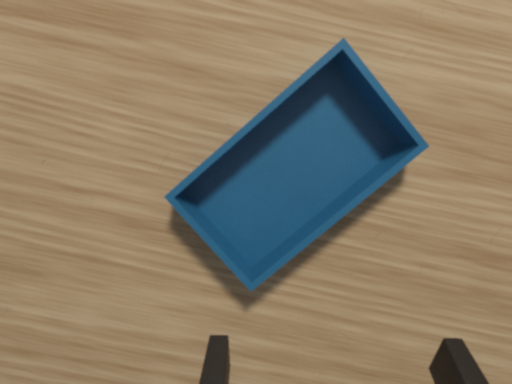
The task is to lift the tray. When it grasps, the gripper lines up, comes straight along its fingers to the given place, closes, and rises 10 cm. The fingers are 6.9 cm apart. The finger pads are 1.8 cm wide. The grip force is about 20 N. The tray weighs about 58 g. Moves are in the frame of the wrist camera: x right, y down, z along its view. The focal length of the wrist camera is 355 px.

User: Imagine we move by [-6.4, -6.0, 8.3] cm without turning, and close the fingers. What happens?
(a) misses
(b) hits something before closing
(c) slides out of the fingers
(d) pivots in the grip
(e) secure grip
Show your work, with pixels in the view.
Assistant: Open fingertips: [128, 180] and [249, 181]
Their height above the table: 1.9 cm
Way in: clear.
The fingers overlap it by 1.3 cm from their tips.
Width at the pads: 2.3 cm
Once gripped, the pads press on it about 15° from head-on.
Weight: about 58 g
Center of mass: [291, 168]
The pads can hold that.
Answer: e

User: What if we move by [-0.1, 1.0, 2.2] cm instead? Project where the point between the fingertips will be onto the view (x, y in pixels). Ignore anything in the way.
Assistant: [318, 354]

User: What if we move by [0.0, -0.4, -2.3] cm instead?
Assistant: [349, 375]

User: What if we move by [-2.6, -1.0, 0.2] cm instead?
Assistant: [253, 320]

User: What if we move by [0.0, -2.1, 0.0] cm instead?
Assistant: [332, 290]

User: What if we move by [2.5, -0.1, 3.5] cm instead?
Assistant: [373, 314]

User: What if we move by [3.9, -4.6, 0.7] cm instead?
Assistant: [437, 214]

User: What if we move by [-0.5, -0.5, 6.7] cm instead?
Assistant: [295, 285]
